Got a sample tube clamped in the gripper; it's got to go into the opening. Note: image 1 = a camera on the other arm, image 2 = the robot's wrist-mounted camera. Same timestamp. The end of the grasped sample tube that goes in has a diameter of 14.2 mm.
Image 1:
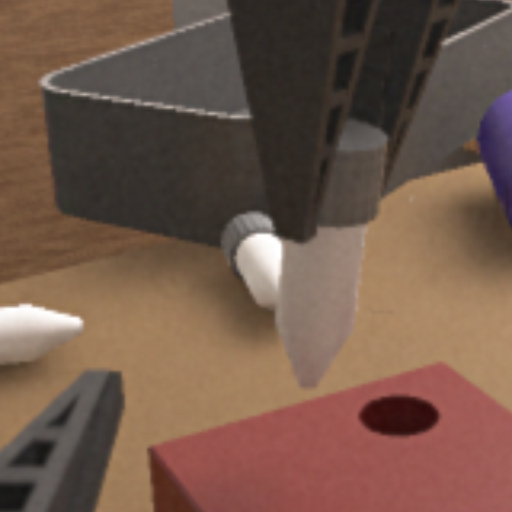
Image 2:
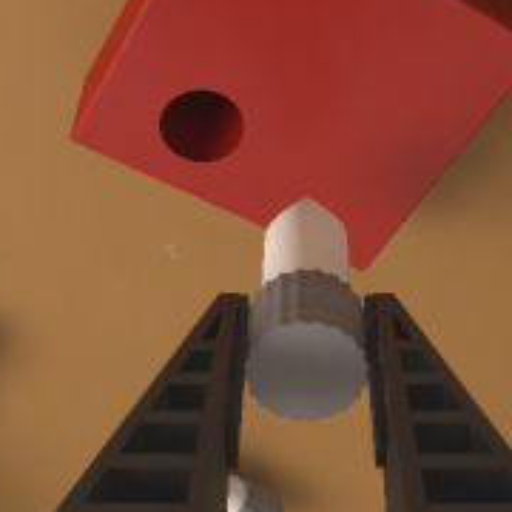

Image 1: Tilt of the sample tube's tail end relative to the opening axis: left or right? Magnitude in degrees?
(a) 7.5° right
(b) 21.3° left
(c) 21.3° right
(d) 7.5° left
a
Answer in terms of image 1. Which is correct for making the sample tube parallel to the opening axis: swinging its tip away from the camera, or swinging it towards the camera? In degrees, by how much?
towards, 0.9°
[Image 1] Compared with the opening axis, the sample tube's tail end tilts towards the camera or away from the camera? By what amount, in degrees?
towards, 0.9°
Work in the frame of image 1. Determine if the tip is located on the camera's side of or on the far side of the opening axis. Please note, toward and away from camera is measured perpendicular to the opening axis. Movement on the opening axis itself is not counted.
camera's side
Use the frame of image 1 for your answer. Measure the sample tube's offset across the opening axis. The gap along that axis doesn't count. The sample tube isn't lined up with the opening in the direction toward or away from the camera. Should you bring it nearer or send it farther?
Farther
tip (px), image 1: (307, 384)
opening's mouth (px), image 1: (399, 415)
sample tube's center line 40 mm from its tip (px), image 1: (330, 181)
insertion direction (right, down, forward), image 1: [0.02, 0.92, 0.39]
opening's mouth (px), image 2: (202, 127)
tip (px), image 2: (306, 206)
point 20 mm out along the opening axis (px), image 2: (198, 187)
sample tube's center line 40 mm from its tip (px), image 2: (306, 336)
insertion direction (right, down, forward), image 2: [-0.05, -0.58, 0.81]
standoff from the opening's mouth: 14.0 mm
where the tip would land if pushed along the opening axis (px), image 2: (302, 164)
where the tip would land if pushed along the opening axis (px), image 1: (310, 449)
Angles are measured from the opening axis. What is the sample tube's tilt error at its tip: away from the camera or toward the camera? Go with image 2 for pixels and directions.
The tip is off by 6.8° away from the camera.
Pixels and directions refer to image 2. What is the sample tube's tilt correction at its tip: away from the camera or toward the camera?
The tip needs 6.8° toward the camera.
